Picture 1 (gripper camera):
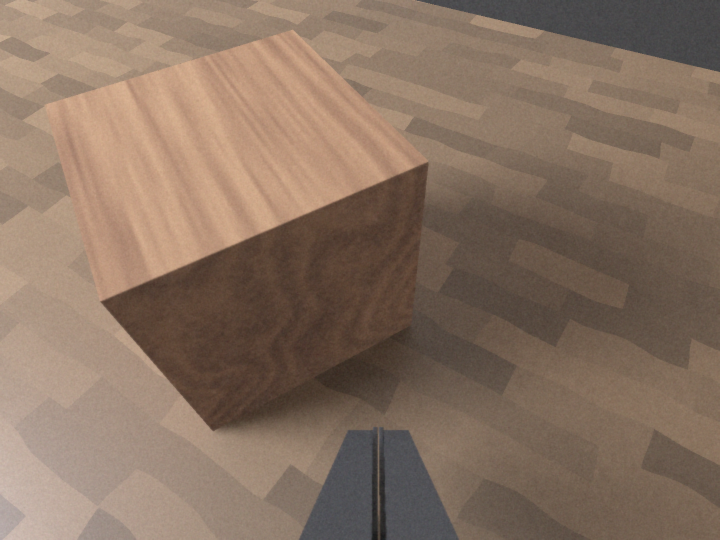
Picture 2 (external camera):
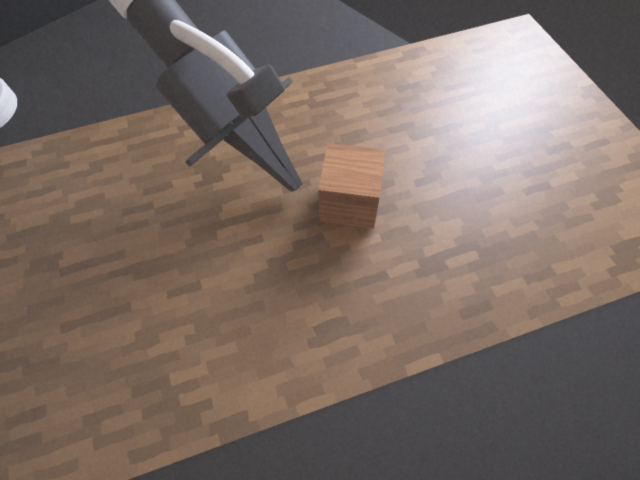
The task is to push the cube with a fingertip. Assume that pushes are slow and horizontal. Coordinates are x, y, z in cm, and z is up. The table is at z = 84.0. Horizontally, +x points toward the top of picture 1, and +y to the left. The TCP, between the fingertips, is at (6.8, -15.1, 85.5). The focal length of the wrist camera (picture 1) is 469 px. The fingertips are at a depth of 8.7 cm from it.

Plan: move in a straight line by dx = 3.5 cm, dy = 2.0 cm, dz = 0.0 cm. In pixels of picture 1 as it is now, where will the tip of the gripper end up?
(287, 299)

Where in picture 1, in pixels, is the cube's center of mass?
(252, 229)

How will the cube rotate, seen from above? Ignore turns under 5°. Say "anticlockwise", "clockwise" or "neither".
neither
